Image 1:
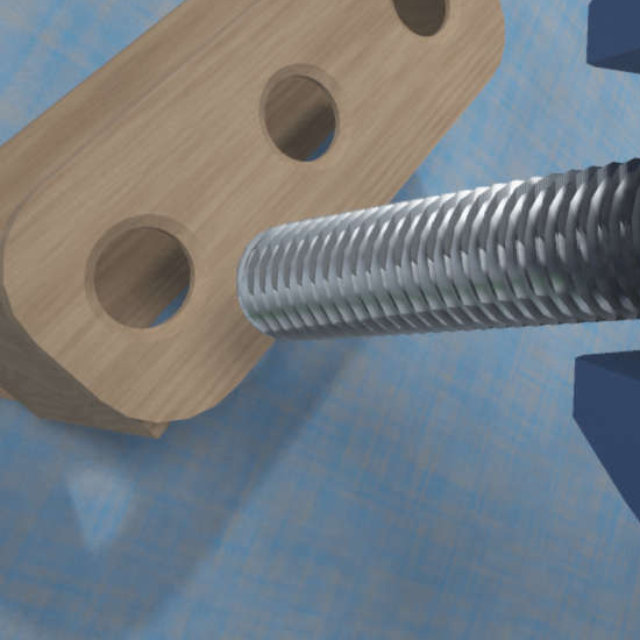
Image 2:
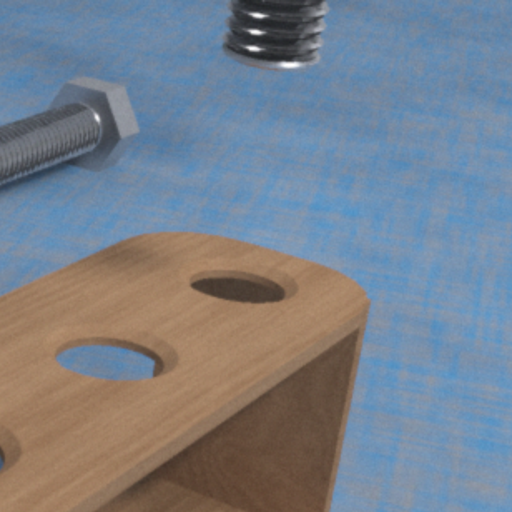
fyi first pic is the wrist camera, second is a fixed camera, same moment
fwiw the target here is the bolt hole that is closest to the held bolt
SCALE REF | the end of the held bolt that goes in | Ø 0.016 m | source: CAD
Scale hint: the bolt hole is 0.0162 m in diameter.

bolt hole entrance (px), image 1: (150, 277)
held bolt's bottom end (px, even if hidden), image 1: (286, 282)
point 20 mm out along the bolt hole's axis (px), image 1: (218, 274)
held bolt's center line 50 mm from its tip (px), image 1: (574, 246)
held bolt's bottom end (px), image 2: (269, 56)
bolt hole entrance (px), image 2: (238, 279)
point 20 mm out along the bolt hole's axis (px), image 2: (256, 164)
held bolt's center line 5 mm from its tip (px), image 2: (274, 25)
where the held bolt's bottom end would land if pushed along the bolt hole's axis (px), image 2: (235, 276)
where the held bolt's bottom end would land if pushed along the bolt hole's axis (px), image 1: (150, 286)

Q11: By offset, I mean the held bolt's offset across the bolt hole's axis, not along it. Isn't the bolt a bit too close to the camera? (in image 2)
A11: No

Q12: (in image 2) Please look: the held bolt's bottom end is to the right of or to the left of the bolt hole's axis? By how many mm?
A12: left, 0.5 mm

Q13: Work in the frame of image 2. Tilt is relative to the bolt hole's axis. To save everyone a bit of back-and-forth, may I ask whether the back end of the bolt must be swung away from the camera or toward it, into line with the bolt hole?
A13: Away

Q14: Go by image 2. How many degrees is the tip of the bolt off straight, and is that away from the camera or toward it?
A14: 3°, away from the camera

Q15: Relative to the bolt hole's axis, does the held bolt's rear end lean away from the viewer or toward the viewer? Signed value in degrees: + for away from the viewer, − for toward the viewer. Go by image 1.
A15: 1

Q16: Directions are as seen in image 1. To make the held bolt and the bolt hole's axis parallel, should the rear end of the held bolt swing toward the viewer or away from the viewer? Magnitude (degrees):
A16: toward, 1°
